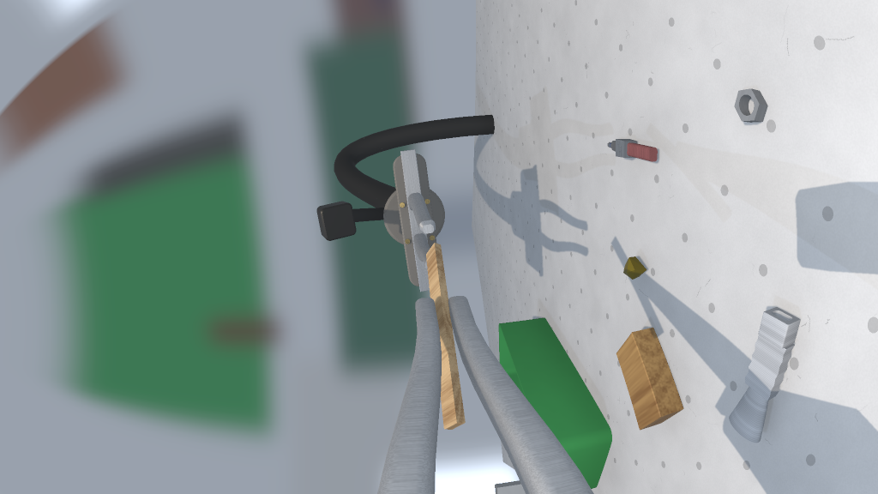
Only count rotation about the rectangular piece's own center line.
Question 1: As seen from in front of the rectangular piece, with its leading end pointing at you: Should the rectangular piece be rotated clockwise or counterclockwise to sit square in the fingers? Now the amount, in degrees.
clockwise, 26 deg
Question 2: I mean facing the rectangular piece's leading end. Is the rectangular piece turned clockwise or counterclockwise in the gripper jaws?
counterclockwise
